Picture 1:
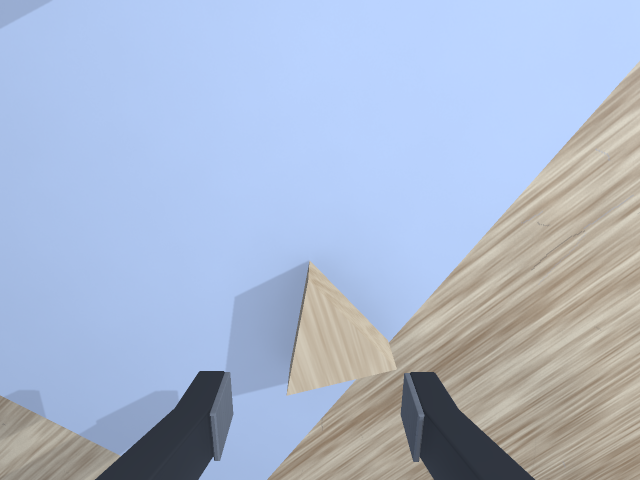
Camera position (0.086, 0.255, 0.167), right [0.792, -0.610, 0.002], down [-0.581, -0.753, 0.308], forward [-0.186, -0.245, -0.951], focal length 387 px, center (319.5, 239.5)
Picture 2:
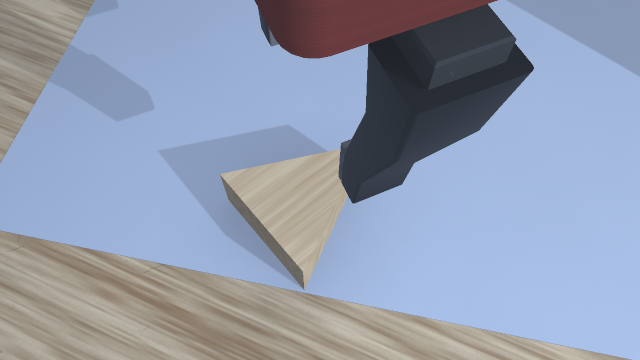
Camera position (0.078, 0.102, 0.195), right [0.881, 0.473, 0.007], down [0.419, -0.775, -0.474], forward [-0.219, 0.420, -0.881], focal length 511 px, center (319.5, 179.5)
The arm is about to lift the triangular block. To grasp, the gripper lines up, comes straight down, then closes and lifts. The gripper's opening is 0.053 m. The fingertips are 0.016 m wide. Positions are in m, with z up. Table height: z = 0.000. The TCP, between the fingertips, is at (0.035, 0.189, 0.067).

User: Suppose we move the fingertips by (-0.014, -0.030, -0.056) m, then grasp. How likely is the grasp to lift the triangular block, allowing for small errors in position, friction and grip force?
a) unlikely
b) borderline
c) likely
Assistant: b
